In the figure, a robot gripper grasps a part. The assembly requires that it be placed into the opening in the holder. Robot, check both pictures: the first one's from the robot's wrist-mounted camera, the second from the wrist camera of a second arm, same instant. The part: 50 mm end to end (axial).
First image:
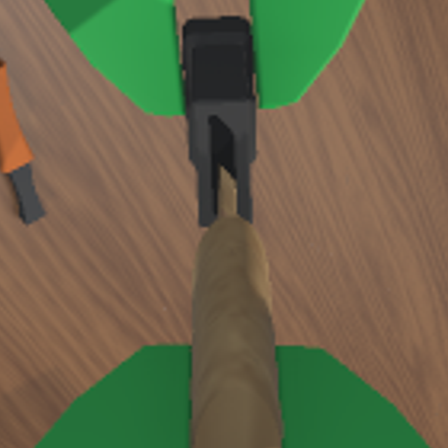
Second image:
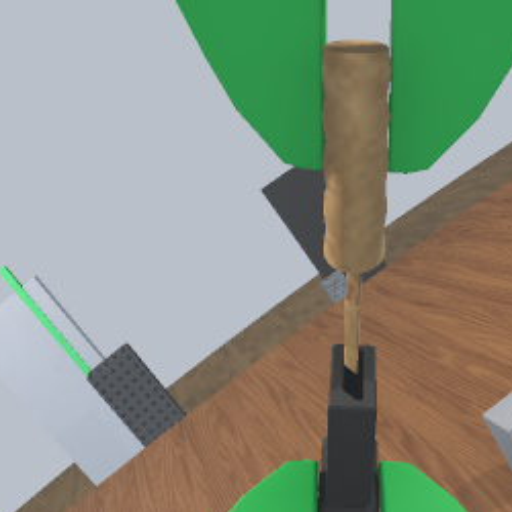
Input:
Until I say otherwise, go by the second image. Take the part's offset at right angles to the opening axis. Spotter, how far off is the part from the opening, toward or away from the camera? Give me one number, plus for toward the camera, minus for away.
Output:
-6 mm
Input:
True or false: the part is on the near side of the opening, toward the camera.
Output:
False
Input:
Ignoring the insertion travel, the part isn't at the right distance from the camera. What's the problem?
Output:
It's too far from the camera.
